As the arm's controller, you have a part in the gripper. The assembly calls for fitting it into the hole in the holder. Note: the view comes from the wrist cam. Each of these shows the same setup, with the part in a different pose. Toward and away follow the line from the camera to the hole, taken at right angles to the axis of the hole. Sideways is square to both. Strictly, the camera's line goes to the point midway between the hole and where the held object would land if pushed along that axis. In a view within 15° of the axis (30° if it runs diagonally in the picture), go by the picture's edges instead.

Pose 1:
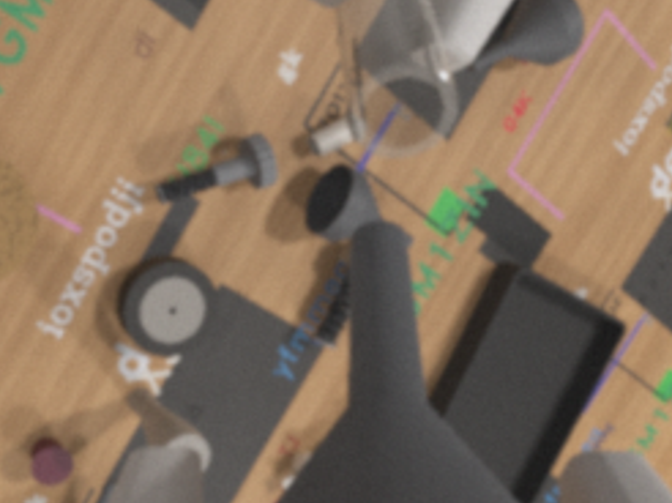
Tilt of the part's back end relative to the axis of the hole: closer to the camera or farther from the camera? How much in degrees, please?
Farther, 8 degrees
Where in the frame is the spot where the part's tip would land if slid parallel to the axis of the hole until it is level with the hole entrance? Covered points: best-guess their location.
[369, 176]
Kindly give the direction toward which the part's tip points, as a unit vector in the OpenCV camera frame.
[0.05, -0.86, 0.51]

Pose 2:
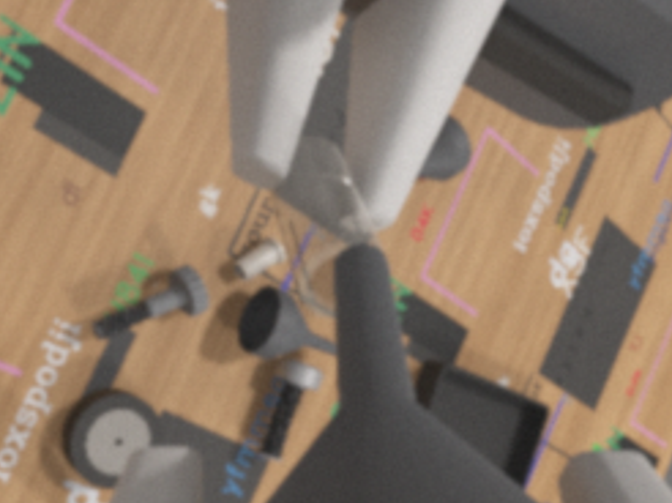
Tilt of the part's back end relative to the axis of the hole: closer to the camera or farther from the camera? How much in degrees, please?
Farther, 5 degrees
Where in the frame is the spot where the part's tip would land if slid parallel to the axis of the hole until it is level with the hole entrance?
[348, 235]
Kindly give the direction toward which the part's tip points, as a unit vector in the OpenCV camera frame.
[0.01, -0.77, 0.64]

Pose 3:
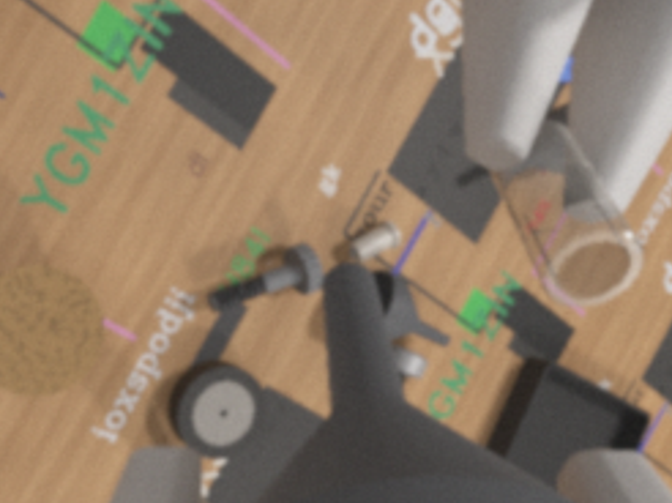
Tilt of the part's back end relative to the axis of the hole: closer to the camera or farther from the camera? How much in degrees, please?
0 degrees
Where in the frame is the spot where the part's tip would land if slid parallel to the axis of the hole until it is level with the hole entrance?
[343, 258]
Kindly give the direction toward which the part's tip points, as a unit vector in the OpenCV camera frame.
[-0.02, -0.69, 0.72]
